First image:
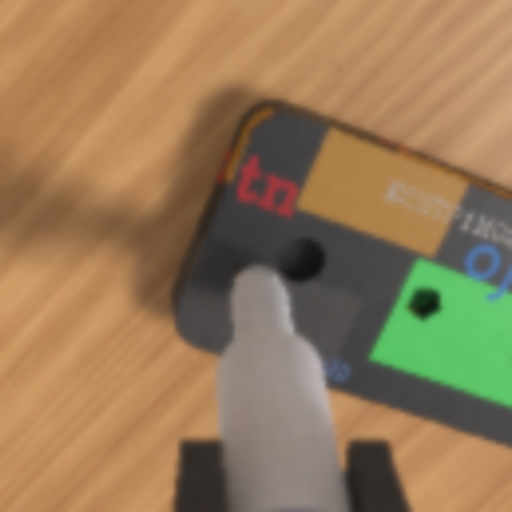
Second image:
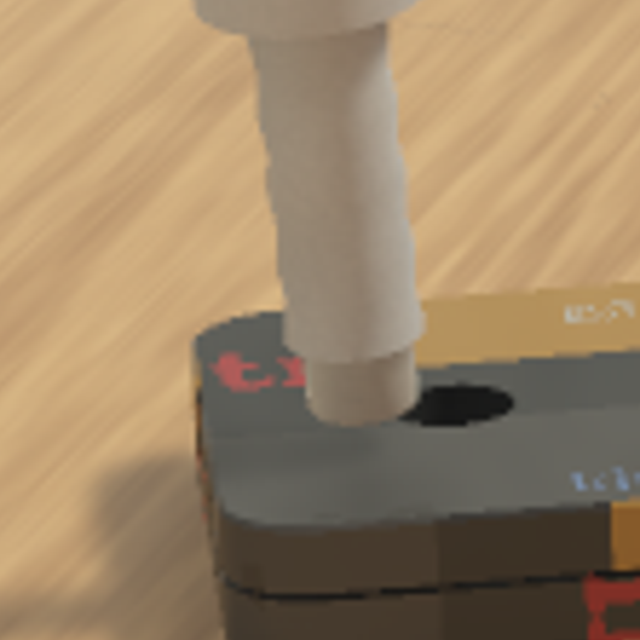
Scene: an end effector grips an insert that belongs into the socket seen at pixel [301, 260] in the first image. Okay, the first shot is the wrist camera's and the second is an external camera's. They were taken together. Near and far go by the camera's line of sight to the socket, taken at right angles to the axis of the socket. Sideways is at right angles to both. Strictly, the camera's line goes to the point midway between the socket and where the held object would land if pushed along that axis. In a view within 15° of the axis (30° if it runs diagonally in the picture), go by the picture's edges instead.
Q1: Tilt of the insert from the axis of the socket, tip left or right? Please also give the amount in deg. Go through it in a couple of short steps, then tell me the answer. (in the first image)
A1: Tip at (257, 285)
50 mm back along its center line: (277, 437)
If it were straight, that would be at (308, 418)
The difference has a component of 36.5 px left
At about 6.77 px/mm, that's 36.5 / 6.77 = 5.4 mm
Its back end leans asin(5.4 / 50) = 6° that way, so its tip points right
So: Right, 6°
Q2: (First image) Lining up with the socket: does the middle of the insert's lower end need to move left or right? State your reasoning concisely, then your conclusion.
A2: Tip at (257, 285), socket at (301, 260)
Gap along the axis ≈ 3.0 mm
Pushed straight in, it lands at (254, 279)
Its miss has a component of 50.3 px left
Scale that way ≈ 5.4 px/mm
Offset = 50.3 / 5.4 = 9.3 mm
So: Right
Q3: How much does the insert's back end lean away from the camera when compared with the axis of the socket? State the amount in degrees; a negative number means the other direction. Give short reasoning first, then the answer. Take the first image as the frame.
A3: If it were straight, the insert would be seen about 25° from end-on
It's seen about 27° from end-on
Its back end leans 27 - 25 = 2° away from the camera, so its tip points towards the camera
So: 2
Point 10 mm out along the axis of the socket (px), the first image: (311, 281)
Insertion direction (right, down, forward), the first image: [-0.11, -0.58, 0.81]
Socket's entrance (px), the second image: (452, 405)
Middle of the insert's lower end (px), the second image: (364, 402)
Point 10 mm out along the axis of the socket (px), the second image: (445, 275)
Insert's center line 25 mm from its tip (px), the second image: (324, 84)
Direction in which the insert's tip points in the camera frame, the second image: [0.11, 0.87, 0.47]
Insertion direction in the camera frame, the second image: [0.06, 0.92, 0.39]
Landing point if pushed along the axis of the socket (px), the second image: (366, 441)
